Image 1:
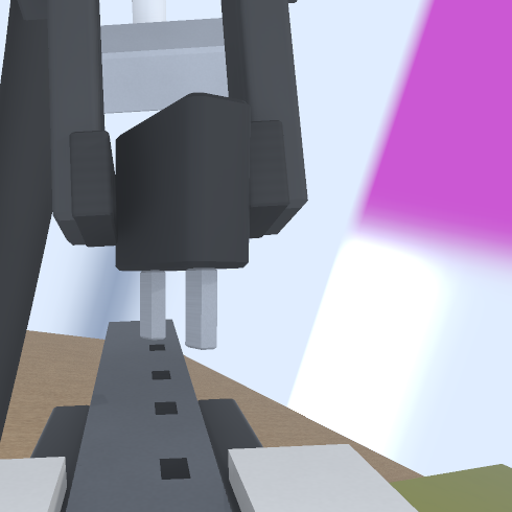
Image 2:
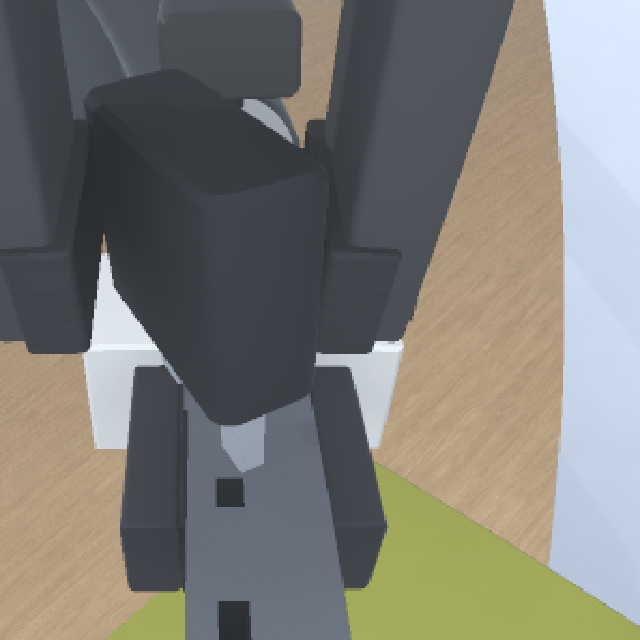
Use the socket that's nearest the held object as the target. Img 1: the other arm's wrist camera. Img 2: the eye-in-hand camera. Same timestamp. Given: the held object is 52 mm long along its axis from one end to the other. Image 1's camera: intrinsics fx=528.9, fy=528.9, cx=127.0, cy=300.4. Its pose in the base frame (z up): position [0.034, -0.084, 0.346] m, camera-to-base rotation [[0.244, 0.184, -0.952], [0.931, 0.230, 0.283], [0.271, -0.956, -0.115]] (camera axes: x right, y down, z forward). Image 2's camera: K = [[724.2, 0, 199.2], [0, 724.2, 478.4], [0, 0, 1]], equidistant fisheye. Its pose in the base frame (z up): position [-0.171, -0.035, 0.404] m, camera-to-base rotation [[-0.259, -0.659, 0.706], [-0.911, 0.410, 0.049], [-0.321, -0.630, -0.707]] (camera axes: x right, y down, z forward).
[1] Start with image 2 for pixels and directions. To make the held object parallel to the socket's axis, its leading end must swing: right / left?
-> Left
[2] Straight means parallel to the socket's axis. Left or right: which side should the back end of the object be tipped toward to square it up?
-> Right
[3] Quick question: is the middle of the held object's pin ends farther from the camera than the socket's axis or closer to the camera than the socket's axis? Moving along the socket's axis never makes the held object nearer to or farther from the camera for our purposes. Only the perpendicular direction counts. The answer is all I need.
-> Closer
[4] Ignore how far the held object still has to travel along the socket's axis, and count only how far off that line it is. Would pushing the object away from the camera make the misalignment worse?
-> No
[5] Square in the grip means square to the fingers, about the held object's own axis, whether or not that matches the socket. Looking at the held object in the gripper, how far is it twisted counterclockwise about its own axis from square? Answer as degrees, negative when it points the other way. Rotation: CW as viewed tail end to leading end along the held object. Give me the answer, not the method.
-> 27
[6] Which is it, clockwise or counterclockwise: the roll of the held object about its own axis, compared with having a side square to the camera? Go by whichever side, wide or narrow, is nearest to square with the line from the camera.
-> Counterclockwise
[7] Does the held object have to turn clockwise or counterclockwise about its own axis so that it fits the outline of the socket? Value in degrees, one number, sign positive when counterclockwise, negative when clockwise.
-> -27
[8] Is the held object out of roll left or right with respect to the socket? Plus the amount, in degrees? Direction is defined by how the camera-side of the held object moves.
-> Right, 27°
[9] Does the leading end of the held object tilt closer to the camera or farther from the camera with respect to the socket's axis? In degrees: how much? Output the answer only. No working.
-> Farther, 9°
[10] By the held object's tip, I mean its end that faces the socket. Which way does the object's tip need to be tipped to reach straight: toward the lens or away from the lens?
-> Toward the lens, by 9°.
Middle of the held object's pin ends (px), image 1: [174, 343]
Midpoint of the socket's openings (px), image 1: [163, 390]
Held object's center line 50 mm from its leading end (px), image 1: [175, 129]
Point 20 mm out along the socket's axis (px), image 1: [159, 306]
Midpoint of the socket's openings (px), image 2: [227, 448]
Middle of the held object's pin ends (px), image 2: [210, 411]
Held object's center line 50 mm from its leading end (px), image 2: [191, 133]
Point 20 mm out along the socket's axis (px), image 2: [230, 355]
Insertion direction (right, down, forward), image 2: [0.00, 0.72, 0.70]
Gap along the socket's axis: 10.5 mm
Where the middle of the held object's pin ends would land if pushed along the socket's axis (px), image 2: [209, 458]
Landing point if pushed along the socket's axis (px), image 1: [176, 385]
